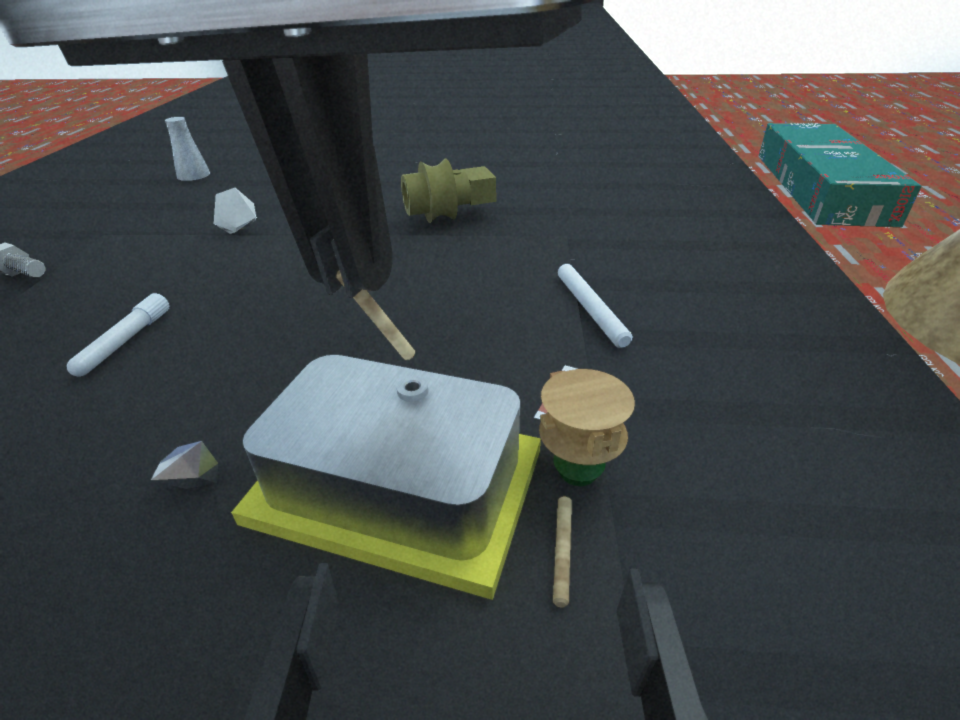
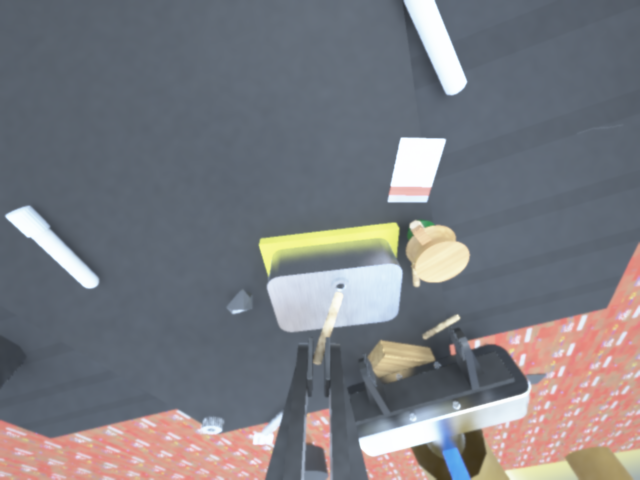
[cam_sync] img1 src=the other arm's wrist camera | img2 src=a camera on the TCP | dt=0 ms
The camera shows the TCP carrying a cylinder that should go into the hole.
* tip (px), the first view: x=410, y=356
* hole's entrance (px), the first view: x=412, y=385
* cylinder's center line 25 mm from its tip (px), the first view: x=364, y=299
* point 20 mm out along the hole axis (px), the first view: x=405, y=334
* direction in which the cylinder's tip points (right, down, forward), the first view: [0.47, 0.66, 0.59]
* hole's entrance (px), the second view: x=340, y=287
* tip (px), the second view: x=339, y=293
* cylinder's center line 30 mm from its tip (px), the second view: x=320, y=349
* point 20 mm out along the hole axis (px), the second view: x=345, y=316
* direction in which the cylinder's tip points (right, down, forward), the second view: [0.33, -0.73, 0.60]
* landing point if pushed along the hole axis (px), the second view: x=337, y=281
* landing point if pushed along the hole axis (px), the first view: x=413, y=376
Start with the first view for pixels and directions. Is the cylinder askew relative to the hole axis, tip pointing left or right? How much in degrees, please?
right, 27 degrees
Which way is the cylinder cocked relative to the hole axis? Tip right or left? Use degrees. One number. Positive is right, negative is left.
27
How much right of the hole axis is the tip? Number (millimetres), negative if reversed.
0.6
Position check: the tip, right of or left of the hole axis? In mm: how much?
right, 0.6 mm
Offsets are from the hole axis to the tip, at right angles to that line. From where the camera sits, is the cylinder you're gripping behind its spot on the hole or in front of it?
Behind
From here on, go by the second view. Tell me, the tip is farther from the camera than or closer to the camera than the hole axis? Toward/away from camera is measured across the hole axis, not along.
closer
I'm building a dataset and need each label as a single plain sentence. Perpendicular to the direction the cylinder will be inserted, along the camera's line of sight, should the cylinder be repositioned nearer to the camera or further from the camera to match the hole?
It should be repositioned further from the camera.
